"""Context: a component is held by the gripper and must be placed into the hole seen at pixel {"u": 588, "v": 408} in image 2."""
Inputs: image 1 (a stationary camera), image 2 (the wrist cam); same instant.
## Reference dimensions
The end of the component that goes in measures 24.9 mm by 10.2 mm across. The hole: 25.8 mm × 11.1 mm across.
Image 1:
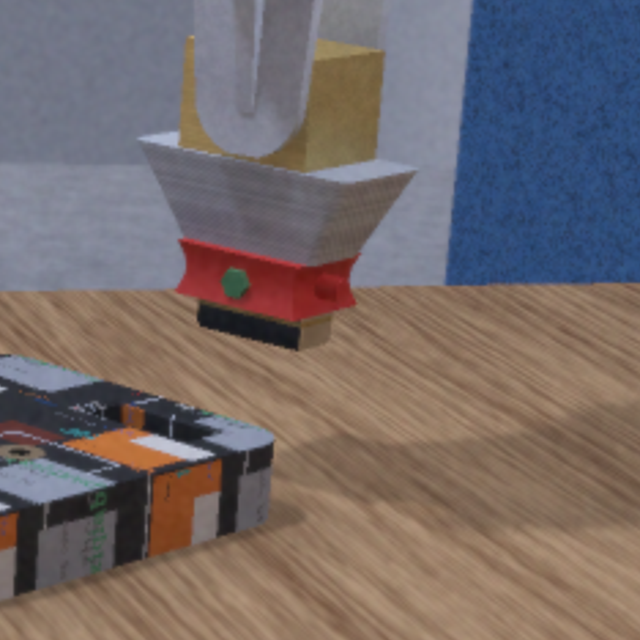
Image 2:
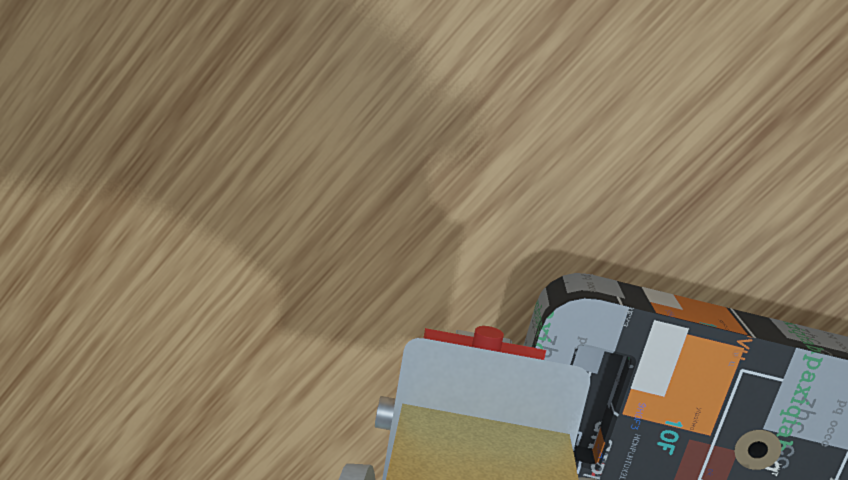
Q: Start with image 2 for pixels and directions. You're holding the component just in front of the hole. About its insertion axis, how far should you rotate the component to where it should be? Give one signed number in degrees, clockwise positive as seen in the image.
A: +4°
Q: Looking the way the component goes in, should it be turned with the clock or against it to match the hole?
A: With it
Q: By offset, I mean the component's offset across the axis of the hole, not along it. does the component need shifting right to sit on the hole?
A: yes
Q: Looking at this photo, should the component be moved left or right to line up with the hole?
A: It should be moved right.
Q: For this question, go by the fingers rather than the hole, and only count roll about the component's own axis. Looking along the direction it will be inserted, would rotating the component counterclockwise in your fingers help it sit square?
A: Yes
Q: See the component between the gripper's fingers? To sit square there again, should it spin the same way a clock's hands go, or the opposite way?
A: It should spin the opposite way to a clock's hands, by 8°.
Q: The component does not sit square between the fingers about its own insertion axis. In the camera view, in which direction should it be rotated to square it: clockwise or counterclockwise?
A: Counterclockwise
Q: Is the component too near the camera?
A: Yes
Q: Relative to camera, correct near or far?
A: Far
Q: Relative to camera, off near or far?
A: Near
